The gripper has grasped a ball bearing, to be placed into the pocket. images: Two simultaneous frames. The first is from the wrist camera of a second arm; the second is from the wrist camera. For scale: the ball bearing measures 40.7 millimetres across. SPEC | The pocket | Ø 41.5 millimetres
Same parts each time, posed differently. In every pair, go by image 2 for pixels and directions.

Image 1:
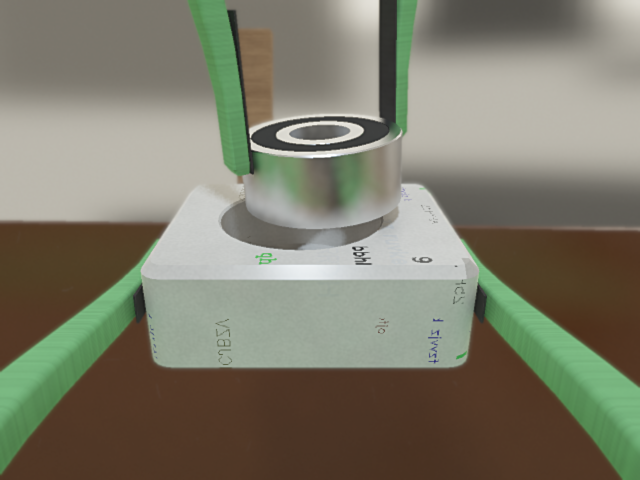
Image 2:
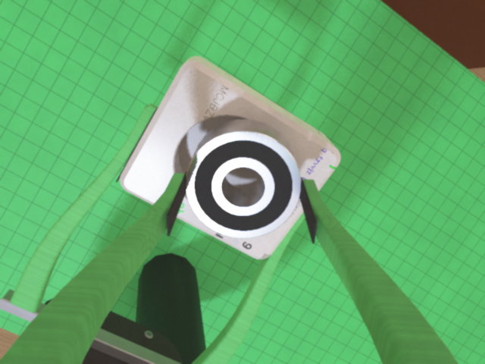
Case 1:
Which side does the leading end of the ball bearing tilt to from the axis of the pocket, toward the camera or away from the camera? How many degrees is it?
0.5 degrees away

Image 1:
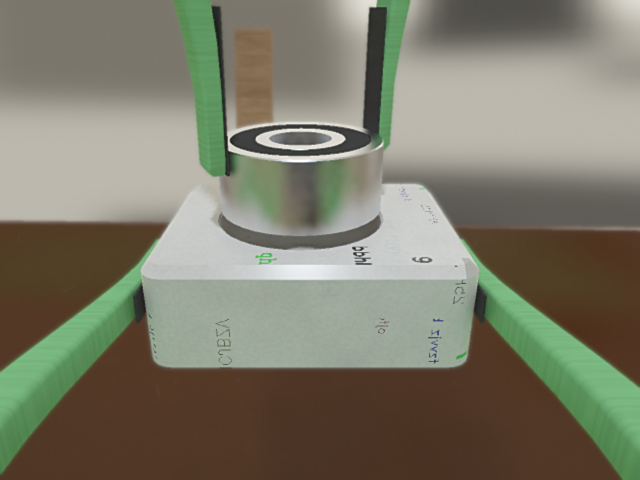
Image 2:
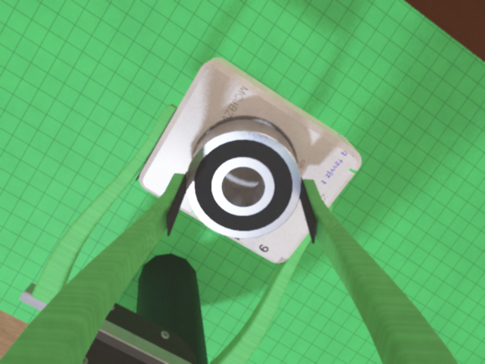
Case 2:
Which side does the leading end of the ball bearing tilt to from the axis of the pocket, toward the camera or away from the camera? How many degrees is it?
0.0 degrees

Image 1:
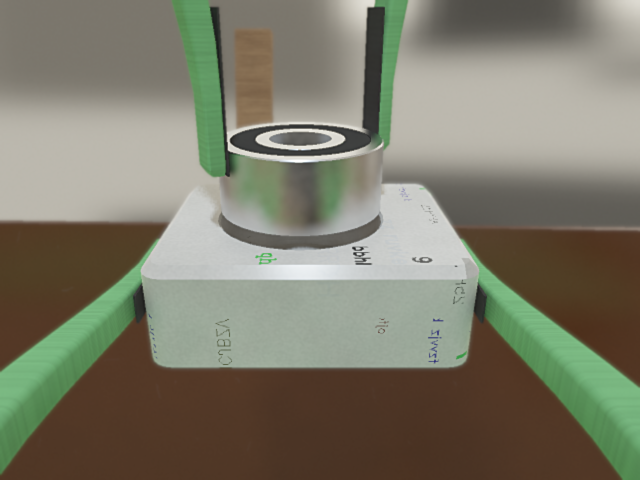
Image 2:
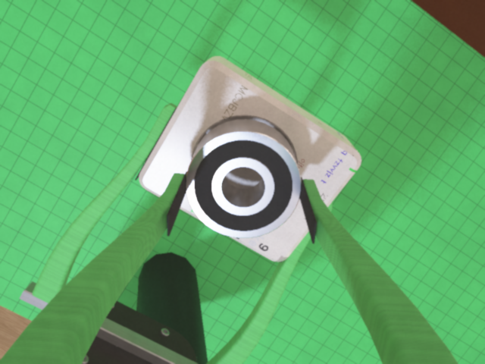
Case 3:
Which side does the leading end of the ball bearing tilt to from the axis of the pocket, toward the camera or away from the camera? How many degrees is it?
0.0 degrees

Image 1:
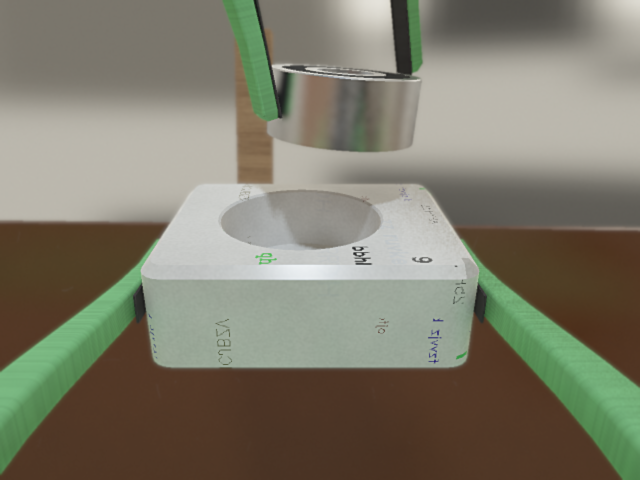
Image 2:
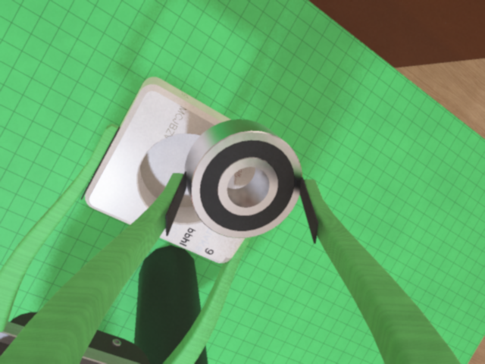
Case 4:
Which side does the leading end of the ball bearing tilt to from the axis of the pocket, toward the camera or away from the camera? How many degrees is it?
1.6 degrees toward
